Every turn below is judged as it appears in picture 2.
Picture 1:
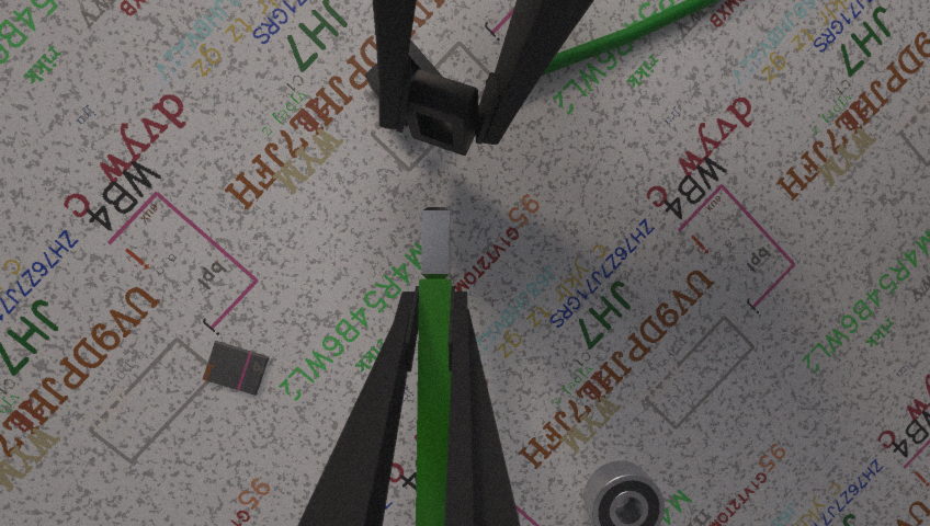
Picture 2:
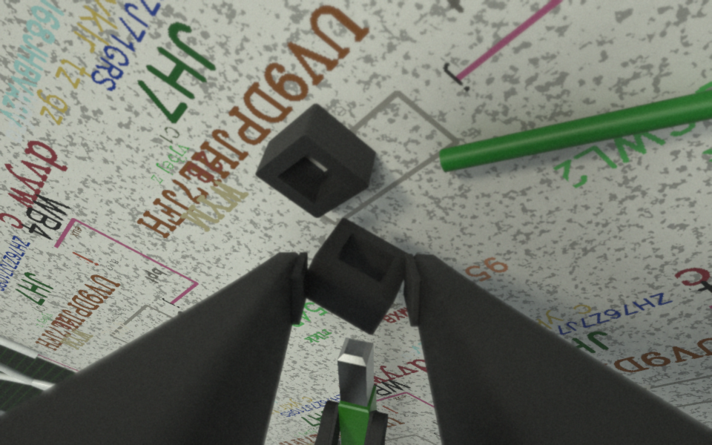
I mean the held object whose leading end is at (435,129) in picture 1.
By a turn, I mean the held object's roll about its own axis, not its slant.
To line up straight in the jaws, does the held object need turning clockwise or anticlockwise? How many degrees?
19° anticlockwise
